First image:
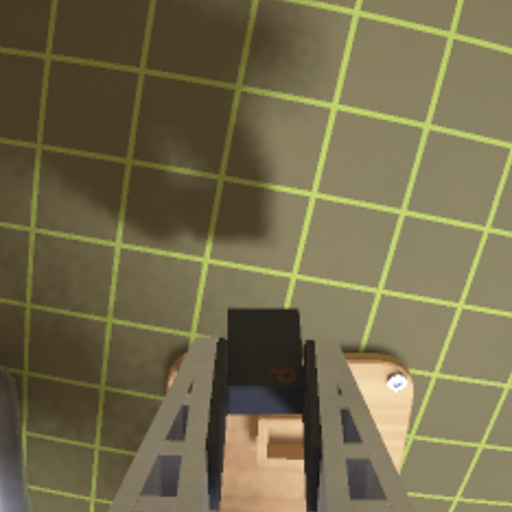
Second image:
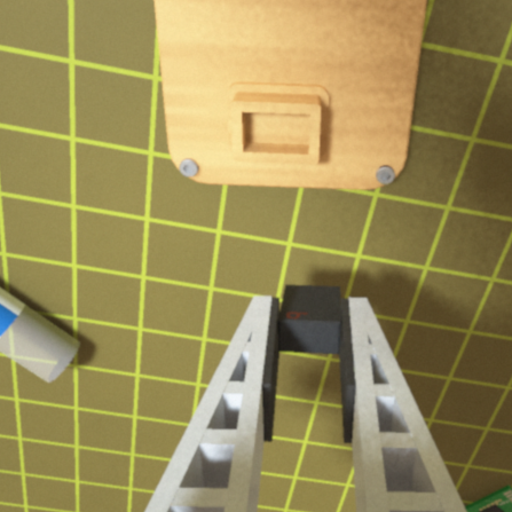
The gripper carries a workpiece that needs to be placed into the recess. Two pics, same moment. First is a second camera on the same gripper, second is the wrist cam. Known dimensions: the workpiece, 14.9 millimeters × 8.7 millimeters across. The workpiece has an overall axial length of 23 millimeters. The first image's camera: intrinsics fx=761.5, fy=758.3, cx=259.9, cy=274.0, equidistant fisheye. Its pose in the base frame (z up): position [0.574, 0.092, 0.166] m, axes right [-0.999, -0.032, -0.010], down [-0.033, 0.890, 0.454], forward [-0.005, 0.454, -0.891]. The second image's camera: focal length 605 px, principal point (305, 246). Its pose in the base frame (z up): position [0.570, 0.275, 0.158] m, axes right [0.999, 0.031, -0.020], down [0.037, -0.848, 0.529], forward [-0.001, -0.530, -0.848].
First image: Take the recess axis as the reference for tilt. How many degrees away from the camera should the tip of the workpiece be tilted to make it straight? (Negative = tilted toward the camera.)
13°

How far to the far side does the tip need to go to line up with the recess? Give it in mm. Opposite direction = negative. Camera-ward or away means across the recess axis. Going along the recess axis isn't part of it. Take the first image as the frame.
+43.7

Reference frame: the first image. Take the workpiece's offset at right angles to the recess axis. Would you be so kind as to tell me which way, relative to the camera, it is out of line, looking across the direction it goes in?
Toward the camera

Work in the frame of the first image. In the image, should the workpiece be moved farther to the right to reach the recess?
Yes

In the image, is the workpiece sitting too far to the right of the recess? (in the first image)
No
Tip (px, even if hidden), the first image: (263, 321)
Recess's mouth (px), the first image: (300, 443)
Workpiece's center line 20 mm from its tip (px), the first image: (265, 391)
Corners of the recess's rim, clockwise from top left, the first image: (268, 427), (334, 428), (331, 460), (266, 458)
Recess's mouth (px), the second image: (275, 133)
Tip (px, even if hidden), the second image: (312, 299)
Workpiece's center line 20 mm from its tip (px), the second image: (309, 332)
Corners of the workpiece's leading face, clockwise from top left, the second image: (287, 285), (338, 287), (337, 313), (287, 311)
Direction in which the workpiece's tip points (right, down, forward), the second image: [0.05, -0.32, 0.95]
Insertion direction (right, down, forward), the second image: [0.02, -0.53, 0.85]
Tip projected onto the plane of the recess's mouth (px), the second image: (313, 276)
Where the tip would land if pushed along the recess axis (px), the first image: (263, 296)

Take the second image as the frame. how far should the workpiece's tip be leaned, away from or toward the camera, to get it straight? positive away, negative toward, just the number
-13°

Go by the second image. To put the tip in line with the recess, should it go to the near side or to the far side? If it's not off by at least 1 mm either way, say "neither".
Near side

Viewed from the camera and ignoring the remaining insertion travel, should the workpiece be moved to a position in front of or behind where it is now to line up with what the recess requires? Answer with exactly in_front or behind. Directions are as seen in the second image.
in_front
